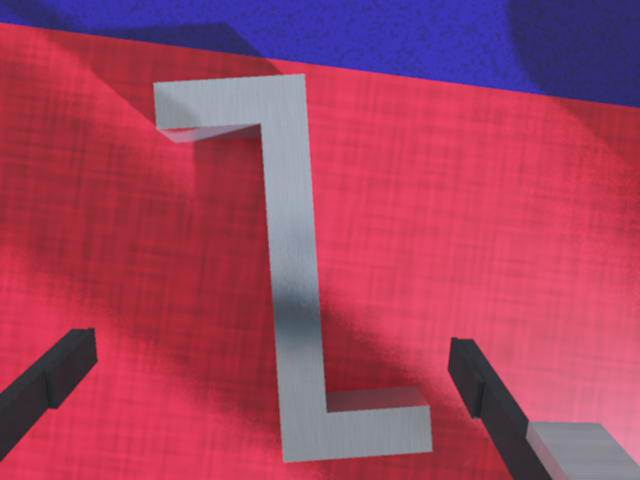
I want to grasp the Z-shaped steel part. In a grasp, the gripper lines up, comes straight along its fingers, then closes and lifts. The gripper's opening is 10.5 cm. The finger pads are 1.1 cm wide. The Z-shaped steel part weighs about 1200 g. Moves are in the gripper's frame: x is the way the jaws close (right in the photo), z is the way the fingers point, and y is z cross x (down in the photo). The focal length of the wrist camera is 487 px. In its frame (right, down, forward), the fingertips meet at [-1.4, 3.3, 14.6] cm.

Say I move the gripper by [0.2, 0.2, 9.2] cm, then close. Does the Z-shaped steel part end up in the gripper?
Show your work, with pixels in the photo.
Open fingertips: [183, 259] and [400, 266]
Their height above the table: 0.6 cm
Way in: clear.
The fingers overlap it by 2.5 cm from their tips.
Width at the pads: 2.1 cm
Once gripped, the pads press on it about 5° from head-on.
Weight: about 1200 g
Center of mass: [294, 266]
The pads can hold that.
Answer: Yes.

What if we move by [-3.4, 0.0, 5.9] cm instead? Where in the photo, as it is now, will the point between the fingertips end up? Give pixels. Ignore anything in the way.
[204, 279]

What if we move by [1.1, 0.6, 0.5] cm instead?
[308, 361]

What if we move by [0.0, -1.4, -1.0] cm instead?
[271, 320]

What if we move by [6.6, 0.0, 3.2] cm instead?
[462, 311]
